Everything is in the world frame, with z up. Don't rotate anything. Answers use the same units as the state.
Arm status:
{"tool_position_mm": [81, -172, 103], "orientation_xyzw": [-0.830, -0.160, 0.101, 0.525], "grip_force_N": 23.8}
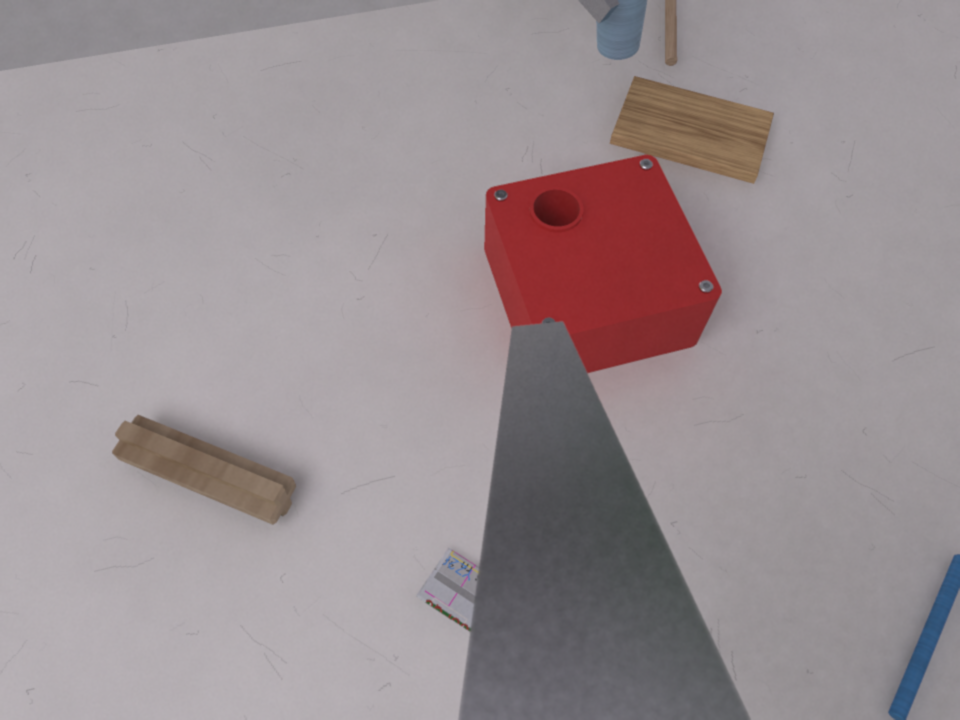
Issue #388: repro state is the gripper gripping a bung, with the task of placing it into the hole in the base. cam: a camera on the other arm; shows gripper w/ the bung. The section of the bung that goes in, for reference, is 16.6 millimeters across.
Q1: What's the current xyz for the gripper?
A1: [81, -172, 103]
